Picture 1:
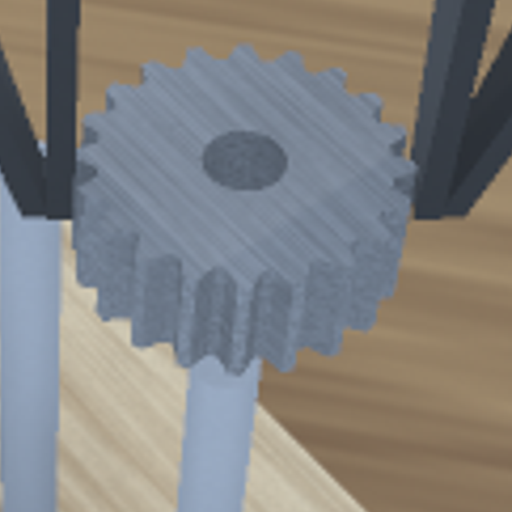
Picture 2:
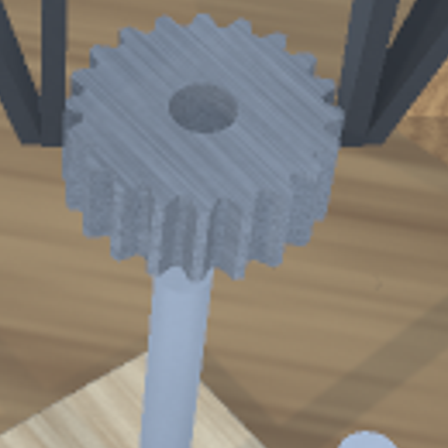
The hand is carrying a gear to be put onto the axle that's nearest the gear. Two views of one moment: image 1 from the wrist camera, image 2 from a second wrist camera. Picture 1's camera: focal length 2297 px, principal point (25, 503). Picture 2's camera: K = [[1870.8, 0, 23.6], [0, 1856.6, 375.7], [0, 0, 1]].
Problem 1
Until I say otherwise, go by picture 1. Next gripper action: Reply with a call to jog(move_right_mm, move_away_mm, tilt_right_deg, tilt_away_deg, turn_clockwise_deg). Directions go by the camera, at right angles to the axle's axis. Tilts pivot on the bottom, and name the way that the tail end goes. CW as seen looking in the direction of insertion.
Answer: jog(0.2, 0.1, 0, 0, 0)
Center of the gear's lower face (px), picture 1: (235, 250)
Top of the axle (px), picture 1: (225, 361)
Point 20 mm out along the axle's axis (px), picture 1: (245, 173)
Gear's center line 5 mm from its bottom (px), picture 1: (240, 201)
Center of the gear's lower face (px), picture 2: (195, 180)
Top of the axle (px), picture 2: (183, 270)
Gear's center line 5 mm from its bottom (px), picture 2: (199, 141)
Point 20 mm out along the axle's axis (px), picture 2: (200, 120)
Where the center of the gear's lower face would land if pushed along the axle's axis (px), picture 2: (185, 270)
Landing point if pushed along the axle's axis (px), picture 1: (223, 361)
